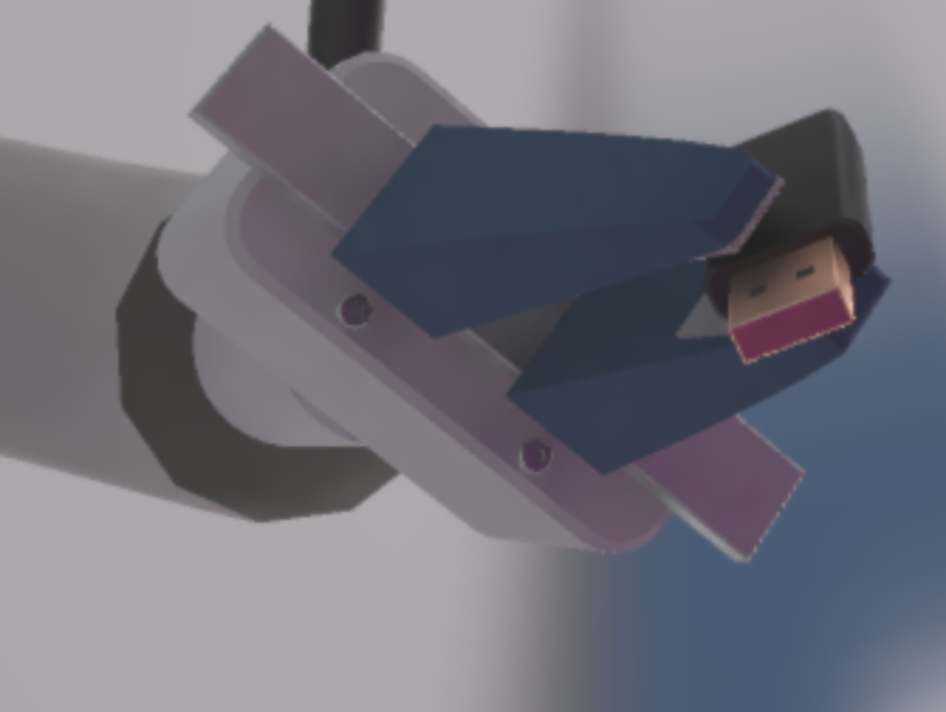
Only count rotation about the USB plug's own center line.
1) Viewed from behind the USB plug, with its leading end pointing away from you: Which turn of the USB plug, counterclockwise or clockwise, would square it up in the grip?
clockwise
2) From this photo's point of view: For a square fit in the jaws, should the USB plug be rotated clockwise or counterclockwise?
counterclockwise
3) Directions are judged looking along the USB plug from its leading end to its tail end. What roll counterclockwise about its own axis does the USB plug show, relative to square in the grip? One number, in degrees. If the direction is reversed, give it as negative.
-23
